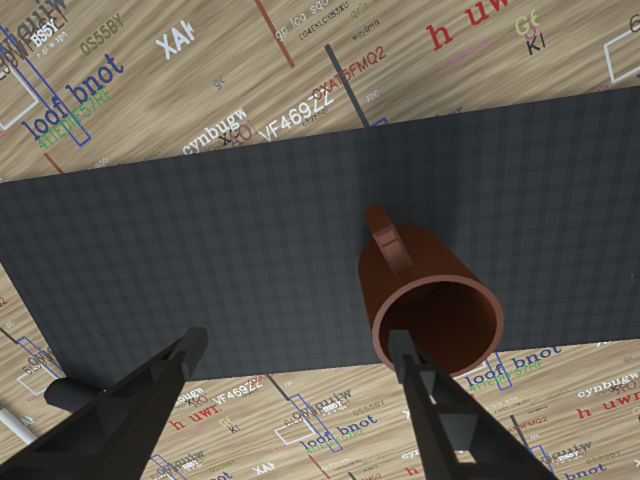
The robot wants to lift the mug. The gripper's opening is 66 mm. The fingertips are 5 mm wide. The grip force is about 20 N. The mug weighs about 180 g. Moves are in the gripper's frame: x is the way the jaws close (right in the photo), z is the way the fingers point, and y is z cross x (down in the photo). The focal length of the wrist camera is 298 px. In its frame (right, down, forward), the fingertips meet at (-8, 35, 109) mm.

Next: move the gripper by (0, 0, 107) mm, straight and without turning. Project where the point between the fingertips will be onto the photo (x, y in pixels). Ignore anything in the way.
(311, 235)

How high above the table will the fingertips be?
20 mm

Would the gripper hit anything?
Yes

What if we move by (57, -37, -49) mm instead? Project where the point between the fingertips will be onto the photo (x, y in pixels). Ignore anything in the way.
(609, 354)

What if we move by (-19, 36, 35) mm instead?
(270, 348)

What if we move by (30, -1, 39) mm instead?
(366, 282)

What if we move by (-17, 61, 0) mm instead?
(263, 449)

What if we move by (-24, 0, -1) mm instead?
(230, 337)

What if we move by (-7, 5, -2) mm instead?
(279, 353)

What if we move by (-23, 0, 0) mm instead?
(235, 335)

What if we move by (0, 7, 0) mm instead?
(298, 351)
